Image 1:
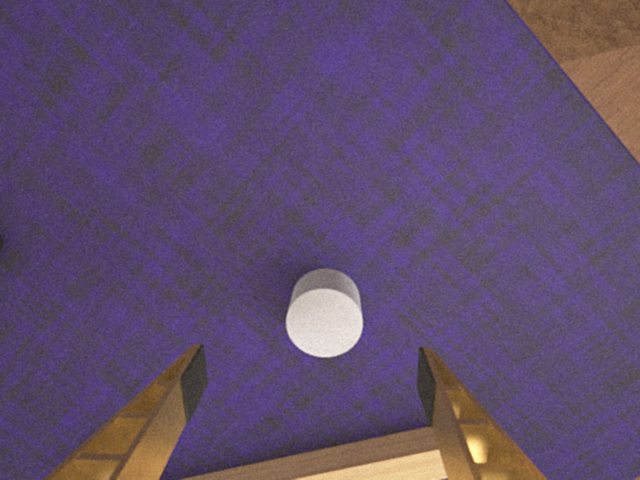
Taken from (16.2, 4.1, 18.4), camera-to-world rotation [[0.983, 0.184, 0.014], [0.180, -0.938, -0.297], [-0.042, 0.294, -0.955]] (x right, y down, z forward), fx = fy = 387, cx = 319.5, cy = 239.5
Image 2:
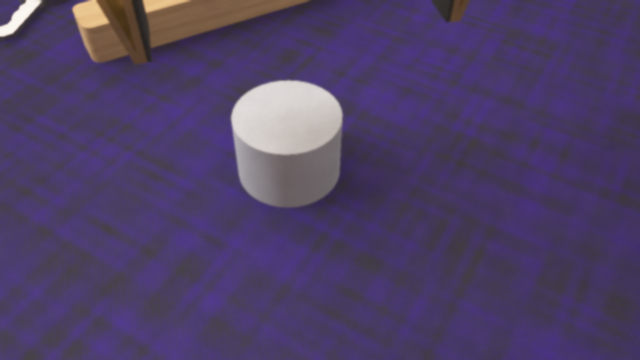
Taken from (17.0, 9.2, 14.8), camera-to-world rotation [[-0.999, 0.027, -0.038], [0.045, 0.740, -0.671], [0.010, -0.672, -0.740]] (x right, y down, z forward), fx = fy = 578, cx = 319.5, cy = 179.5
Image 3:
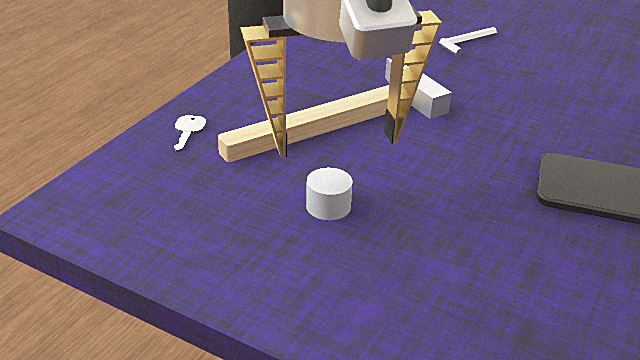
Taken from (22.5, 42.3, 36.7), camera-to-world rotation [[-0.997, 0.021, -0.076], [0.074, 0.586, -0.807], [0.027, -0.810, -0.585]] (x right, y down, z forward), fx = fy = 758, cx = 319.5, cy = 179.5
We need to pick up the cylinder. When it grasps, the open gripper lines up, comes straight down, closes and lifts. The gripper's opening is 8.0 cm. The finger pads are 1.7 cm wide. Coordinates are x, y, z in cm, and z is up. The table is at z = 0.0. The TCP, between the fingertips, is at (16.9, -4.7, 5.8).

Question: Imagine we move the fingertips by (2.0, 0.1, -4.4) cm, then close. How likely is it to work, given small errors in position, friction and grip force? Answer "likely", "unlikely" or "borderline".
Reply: likely

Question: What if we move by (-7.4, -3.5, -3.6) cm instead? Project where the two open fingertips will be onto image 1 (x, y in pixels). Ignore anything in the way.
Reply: (74, 353) and (234, 355)

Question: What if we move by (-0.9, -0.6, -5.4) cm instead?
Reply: (221, 308) and (376, 309)

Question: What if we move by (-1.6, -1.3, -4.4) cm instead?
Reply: (200, 328) and (361, 330)

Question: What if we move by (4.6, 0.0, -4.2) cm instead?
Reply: (326, 329) and (493, 330)
